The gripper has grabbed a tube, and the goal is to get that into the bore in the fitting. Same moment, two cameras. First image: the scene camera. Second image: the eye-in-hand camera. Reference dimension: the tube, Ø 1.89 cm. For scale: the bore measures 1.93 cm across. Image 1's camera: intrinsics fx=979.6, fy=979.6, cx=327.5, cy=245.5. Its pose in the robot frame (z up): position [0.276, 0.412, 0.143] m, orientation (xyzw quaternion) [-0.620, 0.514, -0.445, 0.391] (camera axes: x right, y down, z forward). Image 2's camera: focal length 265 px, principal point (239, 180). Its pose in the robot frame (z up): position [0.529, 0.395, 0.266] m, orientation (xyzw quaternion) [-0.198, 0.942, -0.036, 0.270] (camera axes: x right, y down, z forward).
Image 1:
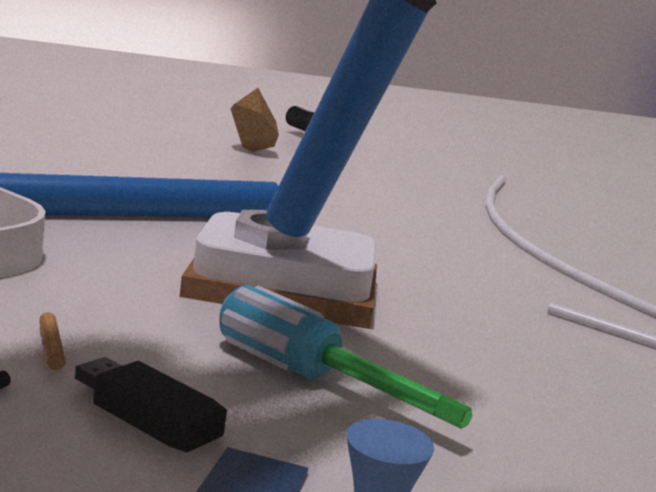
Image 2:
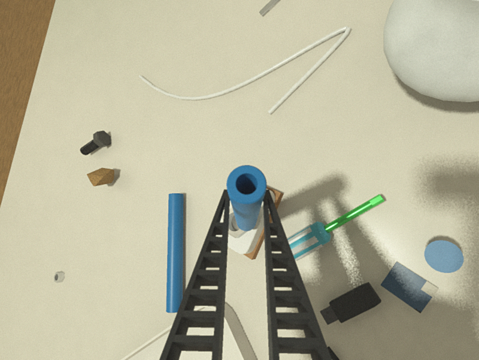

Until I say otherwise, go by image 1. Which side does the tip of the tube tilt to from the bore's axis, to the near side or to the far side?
far side
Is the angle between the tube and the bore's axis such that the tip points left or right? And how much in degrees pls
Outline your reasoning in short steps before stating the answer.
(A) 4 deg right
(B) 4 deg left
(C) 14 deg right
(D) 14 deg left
Tip at (289, 219)
50 mm back along its center line: (338, 123)
If it were straight, that would be at (307, 93)
The difference has a component of 33.7 px right
At about 2.72 px/mm, that's 33.7 / 2.72 = 12.4 mm
Its tail end leans asin(12.4 / 50) = 14° that way, so its tip points left
Answer: D
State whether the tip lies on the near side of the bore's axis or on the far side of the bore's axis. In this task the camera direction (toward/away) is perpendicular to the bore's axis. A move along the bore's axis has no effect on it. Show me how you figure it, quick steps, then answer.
Image 1: tip at (289, 219), bore at (273, 220)
Image 2: tip at (246, 221), bore at (234, 221)
Let g be the gap along the axis, d the offset away from image 1's camera, and s the offset to the right in image 1
s ≈ 6.1 mm
In image 1 it looks 1.3 mm out along the axis: 0.96 g + 0.28 d = 1.3
In image 2 it looks -11.5 mm out along the axis: 0.51 g + 0.82 d - 0.25 s = -11.5
Solving: g = 6.0 mm, d = -15.9 mm
Answer: near side
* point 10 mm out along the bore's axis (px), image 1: (276, 197)
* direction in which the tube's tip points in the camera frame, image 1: [-0.38, 0.67, 0.64]
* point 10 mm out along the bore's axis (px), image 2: (229, 221)
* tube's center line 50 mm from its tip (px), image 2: (246, 213)
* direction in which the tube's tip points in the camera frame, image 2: [0.02, 0.27, 0.96]
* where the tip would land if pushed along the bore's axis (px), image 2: (249, 221)
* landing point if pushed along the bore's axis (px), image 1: (287, 234)
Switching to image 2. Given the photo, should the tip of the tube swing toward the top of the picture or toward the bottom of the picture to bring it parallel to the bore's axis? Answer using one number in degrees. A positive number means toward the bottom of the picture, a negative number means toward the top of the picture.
-7
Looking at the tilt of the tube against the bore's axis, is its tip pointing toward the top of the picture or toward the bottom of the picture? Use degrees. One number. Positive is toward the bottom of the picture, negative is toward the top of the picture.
7
